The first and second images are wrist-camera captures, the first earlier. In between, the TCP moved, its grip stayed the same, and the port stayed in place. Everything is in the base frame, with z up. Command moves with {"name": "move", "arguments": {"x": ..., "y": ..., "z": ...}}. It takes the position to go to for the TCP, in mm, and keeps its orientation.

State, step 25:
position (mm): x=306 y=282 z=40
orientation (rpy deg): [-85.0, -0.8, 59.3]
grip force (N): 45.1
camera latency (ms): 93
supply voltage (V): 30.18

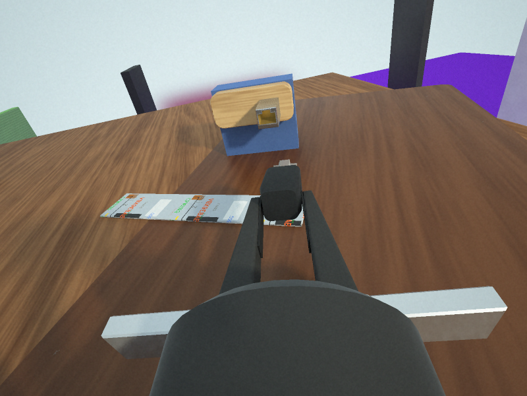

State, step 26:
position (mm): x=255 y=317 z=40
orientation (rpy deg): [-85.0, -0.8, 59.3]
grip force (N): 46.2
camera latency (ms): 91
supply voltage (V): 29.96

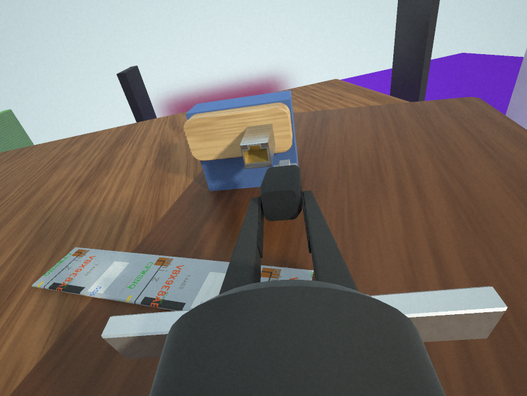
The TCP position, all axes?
x=255 y=317 z=40
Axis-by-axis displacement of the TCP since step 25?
x=-51 y=35 z=0
